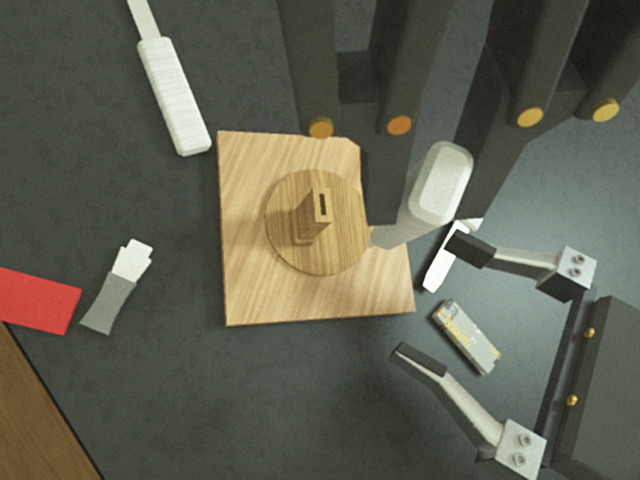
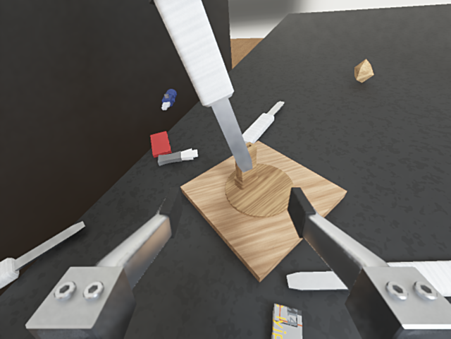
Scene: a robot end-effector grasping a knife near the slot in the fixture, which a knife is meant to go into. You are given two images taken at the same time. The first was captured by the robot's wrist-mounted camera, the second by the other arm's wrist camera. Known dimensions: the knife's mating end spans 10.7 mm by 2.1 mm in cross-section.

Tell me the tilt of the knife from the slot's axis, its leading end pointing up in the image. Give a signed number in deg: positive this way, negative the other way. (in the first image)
9.6

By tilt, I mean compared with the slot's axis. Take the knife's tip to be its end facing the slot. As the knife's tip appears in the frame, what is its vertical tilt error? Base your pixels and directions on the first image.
Tip tilted up

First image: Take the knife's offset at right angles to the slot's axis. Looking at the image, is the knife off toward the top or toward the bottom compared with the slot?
It's off toward the bottom of the image.

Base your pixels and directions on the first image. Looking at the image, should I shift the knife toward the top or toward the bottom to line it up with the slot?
Shift it toward the top of the image.

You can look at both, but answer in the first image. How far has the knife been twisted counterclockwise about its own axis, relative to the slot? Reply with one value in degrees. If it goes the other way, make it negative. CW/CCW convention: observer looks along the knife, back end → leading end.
-27.5

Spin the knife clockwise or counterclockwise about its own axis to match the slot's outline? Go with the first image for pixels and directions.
Counterclockwise

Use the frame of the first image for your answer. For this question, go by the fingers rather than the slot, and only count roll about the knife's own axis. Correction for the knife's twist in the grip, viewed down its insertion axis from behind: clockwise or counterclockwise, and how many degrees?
Counterclockwise 27.5°

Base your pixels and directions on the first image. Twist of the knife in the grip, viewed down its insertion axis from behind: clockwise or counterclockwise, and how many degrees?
Clockwise 27.5°

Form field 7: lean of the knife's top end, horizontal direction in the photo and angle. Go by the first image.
Left, 16.1°

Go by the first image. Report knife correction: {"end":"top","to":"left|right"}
{"end":"top","to":"right"}
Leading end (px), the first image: (370, 239)
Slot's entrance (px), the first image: (322, 204)
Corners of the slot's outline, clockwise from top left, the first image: (318, 193), (324, 193), (326, 215), (321, 215)
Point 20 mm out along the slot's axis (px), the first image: (336, 190)
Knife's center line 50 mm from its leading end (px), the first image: (387, 226)
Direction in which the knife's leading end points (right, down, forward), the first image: [-0.02, 0.10, 0.99]
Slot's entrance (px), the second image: (245, 147)
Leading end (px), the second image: (247, 170)
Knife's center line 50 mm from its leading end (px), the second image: (221, 106)
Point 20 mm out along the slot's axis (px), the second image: (245, 127)
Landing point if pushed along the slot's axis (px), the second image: (247, 172)
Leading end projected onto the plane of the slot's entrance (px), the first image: (369, 240)

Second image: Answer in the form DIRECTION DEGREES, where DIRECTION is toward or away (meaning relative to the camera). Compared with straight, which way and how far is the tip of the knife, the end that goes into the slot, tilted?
toward 7.4

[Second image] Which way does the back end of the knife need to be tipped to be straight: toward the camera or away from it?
The back end needs to be tipped toward the camera.
